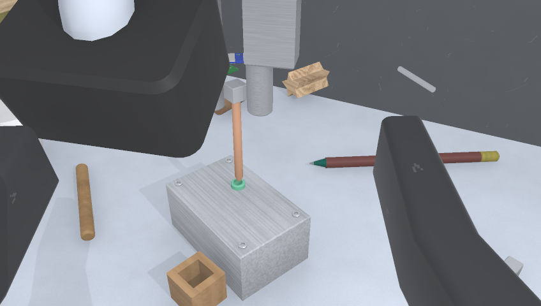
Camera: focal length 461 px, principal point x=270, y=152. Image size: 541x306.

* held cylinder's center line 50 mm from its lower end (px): x=235, y=99
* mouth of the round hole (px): x=237, y=182
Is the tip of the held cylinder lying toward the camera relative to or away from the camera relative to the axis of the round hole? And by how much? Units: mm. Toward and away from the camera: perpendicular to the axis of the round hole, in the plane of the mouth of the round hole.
toward, 1 mm
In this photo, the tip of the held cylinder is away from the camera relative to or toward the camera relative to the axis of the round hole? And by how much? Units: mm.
toward, 1 mm
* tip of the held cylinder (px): x=239, y=180
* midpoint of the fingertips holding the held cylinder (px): x=236, y=108
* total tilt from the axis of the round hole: 1.5°
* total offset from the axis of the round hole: 1 mm
